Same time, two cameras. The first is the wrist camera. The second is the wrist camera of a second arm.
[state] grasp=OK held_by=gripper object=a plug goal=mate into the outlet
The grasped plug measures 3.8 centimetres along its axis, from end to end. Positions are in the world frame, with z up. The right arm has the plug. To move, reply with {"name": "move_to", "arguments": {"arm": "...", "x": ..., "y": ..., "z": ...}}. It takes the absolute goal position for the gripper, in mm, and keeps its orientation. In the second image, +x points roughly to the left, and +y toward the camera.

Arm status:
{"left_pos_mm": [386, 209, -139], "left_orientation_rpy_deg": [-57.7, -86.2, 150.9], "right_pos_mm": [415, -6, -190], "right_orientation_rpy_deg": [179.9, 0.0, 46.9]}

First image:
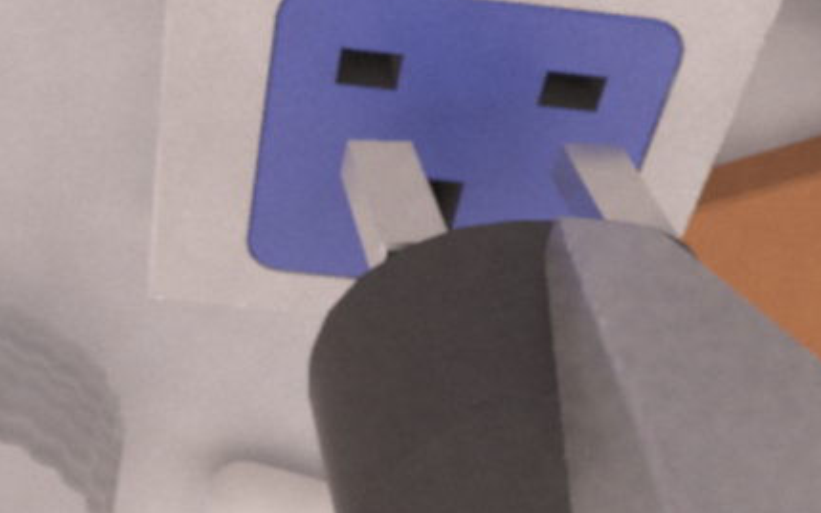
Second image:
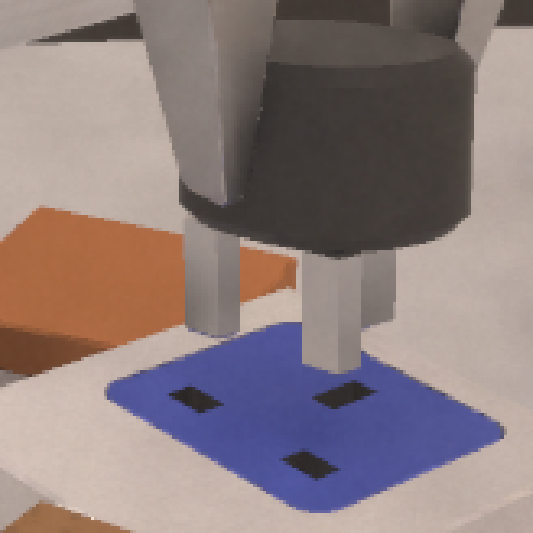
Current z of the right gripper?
-190
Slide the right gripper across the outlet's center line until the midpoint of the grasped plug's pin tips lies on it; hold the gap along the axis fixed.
{"name": "move_to", "arguments": {"arm": "right", "x": 417, "y": -4, "z": -190}}
